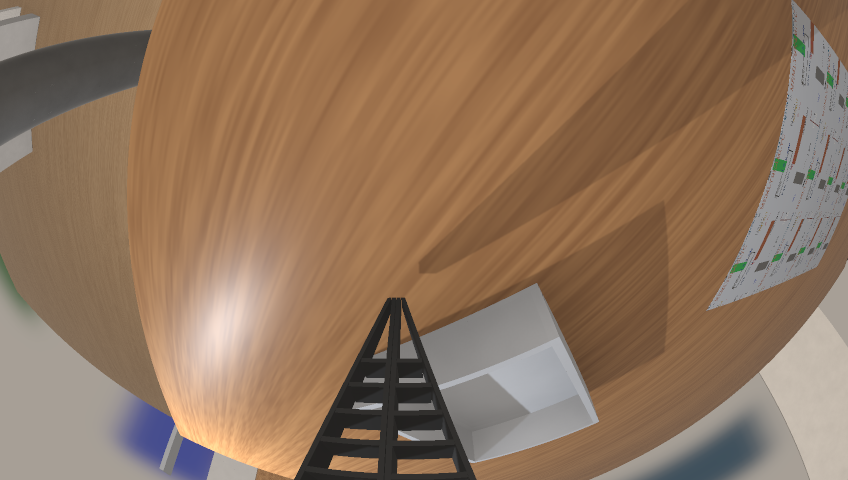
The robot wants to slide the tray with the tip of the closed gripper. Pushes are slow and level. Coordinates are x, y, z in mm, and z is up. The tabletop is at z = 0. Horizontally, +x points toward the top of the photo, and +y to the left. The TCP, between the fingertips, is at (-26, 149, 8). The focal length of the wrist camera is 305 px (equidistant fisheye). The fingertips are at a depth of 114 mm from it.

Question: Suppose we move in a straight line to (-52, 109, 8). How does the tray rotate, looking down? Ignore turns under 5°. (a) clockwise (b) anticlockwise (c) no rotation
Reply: a

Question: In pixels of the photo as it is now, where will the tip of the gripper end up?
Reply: (489, 341)

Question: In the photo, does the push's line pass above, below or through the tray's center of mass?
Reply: Above it

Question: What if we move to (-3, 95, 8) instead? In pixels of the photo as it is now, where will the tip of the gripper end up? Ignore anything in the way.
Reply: (546, 252)
